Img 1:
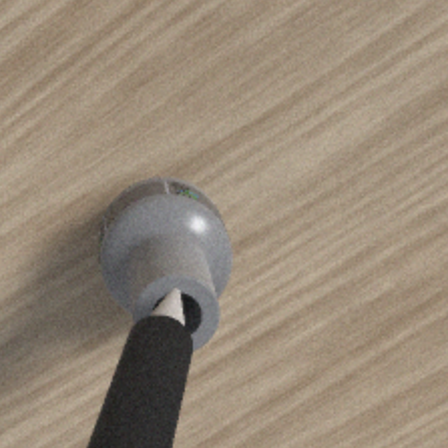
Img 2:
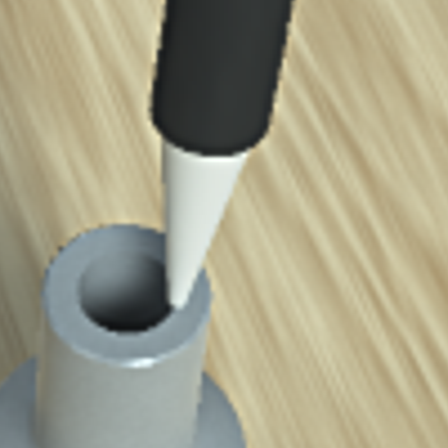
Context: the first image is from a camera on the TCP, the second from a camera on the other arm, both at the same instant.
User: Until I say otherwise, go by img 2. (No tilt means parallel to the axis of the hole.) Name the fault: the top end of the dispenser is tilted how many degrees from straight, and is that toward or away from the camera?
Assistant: 10 degrees away from the camera
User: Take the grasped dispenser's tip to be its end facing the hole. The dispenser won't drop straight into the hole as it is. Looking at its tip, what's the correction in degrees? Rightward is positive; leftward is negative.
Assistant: +2°
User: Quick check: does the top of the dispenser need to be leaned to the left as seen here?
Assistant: Yes.
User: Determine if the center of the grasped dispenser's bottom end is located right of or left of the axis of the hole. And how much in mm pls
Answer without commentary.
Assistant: right, 5 mm
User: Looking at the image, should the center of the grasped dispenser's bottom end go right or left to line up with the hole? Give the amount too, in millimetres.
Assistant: left, 5 mm
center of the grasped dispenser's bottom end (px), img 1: [175, 292]
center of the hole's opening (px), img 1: [176, 316]
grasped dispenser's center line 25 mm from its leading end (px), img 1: [159, 347]
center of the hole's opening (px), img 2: [126, 292]
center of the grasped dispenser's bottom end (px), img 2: [176, 300]
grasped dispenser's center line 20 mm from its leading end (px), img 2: [203, 149]
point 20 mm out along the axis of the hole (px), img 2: [138, 169]
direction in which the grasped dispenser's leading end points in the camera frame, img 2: [-0.03, 0.68, 0.74]
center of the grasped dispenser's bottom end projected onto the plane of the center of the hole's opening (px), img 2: [176, 301]
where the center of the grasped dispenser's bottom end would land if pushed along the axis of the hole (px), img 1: [175, 292]
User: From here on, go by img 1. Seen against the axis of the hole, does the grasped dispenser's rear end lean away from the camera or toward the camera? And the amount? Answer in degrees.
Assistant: toward, 2°
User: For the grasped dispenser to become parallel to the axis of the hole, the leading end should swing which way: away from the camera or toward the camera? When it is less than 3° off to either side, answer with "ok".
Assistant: ok
